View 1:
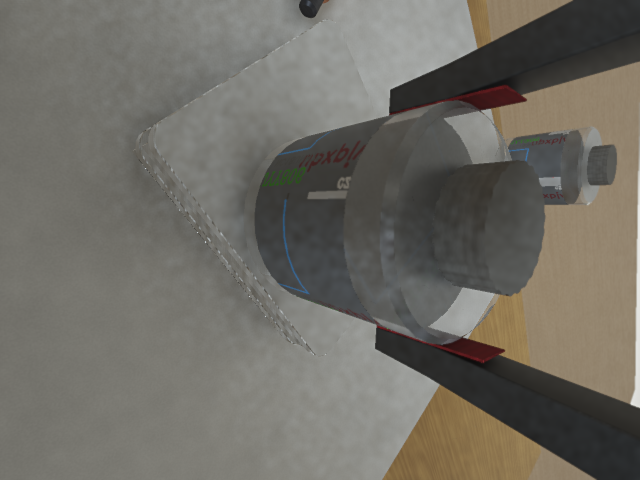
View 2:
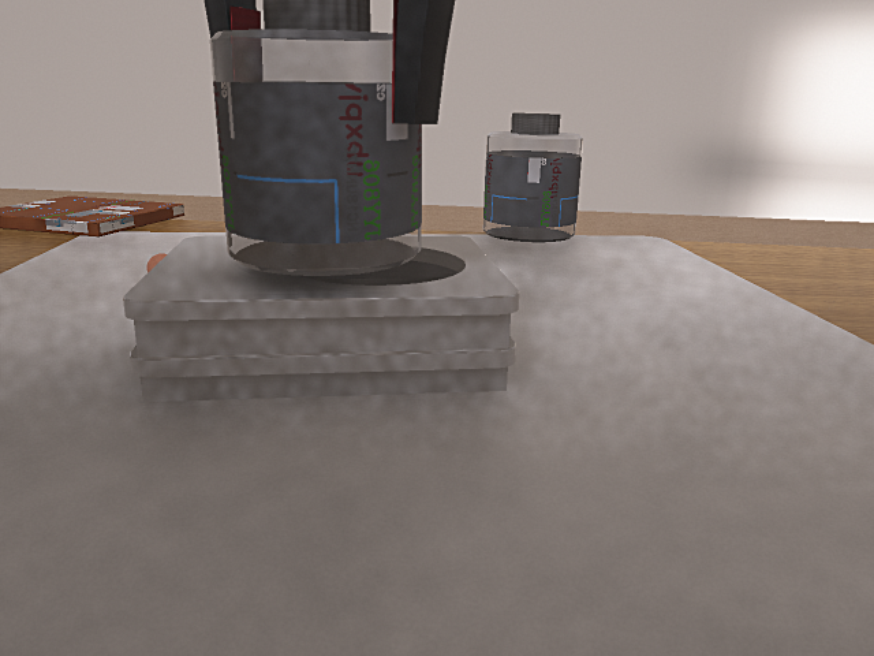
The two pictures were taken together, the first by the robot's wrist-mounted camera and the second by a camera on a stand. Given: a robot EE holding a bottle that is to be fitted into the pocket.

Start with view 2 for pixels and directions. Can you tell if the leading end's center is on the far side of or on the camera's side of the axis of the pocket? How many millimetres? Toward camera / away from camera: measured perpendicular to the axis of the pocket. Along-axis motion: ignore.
15.1 mm to the camera's side
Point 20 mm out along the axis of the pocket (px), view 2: (375, 205)
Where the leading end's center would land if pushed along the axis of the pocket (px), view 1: (301, 218)
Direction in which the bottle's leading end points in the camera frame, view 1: [-0.62, -0.09, 0.78]
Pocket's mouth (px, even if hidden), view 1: (340, 227)
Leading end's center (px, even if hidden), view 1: (312, 218)
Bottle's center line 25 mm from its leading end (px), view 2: (323, 174)
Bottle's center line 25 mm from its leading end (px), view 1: (356, 221)
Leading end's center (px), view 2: (326, 252)
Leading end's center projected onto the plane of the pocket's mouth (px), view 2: (327, 273)
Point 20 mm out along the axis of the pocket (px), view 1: (374, 229)
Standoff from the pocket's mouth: 6.8 mm
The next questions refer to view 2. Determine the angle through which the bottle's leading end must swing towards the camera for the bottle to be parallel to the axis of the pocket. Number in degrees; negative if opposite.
1
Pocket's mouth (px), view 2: (375, 262)
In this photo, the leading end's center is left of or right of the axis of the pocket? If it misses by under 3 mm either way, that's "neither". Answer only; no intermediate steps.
Left
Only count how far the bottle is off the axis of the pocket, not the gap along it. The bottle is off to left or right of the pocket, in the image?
Left
